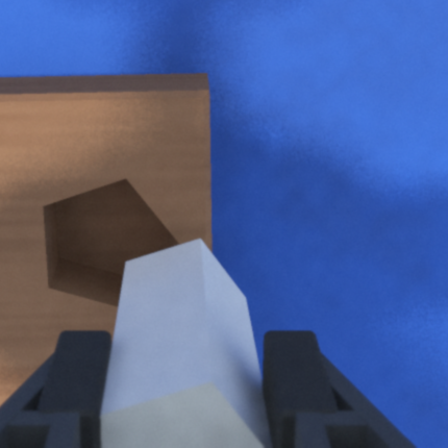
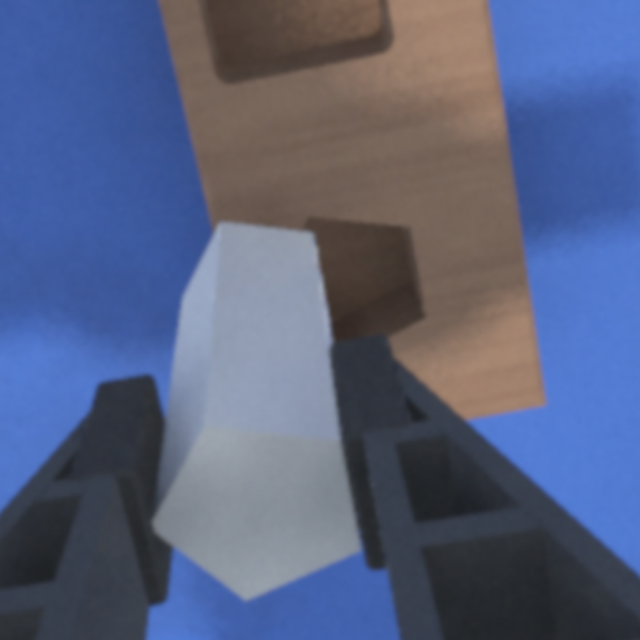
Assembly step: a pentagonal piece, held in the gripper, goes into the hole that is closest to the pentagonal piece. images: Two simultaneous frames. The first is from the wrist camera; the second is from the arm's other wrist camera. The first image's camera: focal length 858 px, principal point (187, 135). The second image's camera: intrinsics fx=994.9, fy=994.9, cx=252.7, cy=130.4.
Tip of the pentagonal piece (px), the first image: (179, 298)
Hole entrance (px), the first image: (105, 246)
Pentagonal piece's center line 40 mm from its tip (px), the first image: (180, 434)
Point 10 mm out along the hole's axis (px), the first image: (100, 270)
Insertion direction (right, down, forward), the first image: [0.00, -0.25, 0.97]
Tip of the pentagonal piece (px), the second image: (258, 284)
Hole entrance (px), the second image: (349, 286)
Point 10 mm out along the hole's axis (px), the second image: (356, 317)
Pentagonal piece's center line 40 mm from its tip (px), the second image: (259, 467)
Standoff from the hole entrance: 0.7 cm
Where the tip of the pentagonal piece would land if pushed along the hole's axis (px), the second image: (258, 263)
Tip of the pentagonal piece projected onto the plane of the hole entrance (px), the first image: (180, 279)
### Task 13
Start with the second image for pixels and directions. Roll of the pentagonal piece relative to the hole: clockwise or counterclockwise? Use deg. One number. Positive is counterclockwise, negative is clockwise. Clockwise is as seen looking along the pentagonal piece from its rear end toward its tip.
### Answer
-1
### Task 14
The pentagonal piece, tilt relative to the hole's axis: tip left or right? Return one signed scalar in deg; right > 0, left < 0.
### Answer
1
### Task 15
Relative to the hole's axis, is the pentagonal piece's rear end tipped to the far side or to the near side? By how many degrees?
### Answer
Far side, 2°
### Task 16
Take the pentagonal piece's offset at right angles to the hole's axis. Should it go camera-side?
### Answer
No.
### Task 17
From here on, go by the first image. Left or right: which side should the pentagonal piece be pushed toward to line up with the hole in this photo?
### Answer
left
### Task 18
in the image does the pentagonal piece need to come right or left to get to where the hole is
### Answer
left
